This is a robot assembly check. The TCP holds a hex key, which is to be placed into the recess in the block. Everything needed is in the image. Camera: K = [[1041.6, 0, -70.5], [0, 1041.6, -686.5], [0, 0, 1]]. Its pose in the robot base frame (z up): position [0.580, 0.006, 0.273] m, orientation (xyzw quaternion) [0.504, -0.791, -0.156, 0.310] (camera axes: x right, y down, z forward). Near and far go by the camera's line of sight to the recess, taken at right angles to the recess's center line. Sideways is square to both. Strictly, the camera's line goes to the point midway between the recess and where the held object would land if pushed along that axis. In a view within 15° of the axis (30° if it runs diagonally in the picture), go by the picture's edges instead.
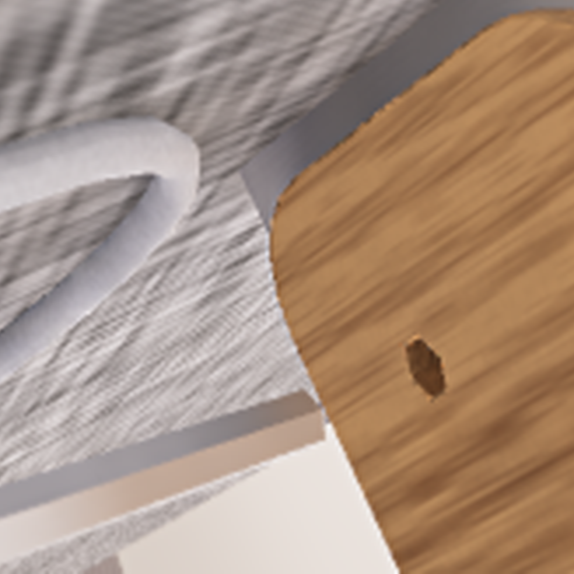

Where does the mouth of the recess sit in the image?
[424, 367]
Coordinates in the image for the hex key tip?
[309, 418]
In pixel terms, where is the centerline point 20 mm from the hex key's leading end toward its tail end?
[173, 464]
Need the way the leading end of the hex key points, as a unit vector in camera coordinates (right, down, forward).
[0.75, 0.38, 0.54]
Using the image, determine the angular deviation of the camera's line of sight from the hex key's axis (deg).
36
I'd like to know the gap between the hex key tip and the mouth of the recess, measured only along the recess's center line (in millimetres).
21.9
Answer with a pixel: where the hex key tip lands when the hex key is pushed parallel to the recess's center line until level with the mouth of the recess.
[439, 348]
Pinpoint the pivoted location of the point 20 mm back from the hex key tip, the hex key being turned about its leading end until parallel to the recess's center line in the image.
[157, 497]
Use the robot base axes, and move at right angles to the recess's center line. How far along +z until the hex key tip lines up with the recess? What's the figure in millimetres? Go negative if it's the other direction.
0.5
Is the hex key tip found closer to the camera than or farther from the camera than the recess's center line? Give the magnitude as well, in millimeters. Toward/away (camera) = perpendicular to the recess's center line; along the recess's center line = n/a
3.0 mm closer
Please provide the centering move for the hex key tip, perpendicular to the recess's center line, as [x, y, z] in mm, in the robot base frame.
[-2.0, 2.3, 0.5]
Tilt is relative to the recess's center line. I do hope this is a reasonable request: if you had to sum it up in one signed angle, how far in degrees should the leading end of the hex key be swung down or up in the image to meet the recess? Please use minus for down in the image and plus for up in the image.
+3°
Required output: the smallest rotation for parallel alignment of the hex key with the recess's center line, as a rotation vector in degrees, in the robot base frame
[2, -2, 8]
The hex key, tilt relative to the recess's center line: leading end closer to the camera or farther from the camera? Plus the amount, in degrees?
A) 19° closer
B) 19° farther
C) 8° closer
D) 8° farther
D
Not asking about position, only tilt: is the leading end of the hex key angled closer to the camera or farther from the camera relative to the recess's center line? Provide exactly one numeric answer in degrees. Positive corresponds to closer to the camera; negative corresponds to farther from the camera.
-8
